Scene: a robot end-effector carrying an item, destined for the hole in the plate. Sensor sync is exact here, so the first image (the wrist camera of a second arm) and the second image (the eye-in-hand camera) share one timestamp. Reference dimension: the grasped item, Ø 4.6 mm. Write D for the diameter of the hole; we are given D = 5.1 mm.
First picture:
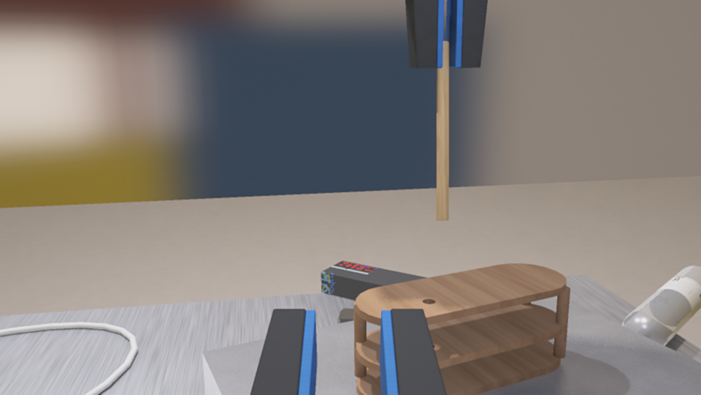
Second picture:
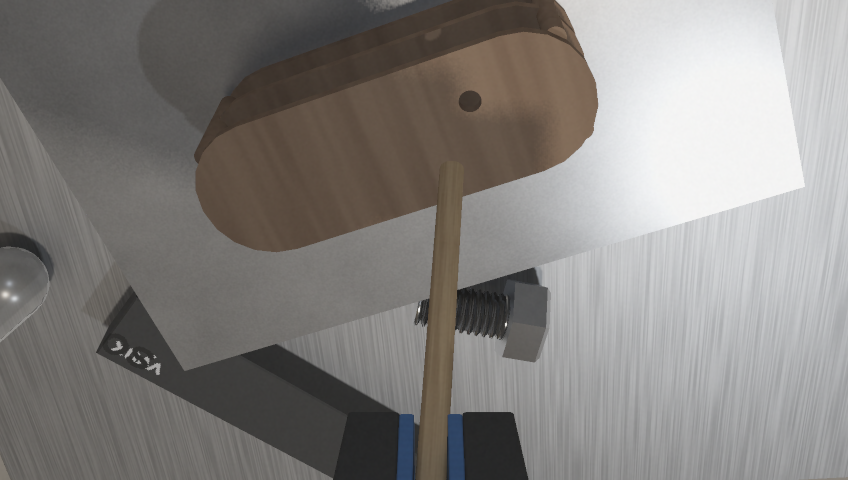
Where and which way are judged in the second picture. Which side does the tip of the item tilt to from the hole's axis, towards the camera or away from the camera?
Towards

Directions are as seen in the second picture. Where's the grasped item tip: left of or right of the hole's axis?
Left

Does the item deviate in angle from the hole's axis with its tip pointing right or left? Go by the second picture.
Right

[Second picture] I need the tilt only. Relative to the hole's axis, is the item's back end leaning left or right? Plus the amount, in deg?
Left, 5.2°
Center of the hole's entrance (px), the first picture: (429, 301)
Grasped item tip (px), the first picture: (442, 219)
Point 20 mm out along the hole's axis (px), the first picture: (430, 252)
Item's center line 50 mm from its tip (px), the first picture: (443, 90)
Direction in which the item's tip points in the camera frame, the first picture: [-0.02, 0.99, -0.13]
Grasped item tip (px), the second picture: (451, 169)
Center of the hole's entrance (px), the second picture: (470, 101)
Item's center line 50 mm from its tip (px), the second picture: (436, 402)
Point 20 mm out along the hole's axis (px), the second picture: (473, 139)
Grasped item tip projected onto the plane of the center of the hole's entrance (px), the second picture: (448, 103)
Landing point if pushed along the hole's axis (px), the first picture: (440, 300)

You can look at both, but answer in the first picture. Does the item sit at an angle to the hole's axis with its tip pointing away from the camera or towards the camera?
Towards

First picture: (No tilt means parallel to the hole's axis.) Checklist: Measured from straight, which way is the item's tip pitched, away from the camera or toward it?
The tip is pitched 20.4° toward the camera.

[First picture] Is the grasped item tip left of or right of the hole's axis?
Right

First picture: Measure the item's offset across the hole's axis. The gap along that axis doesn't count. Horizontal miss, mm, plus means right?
4 mm
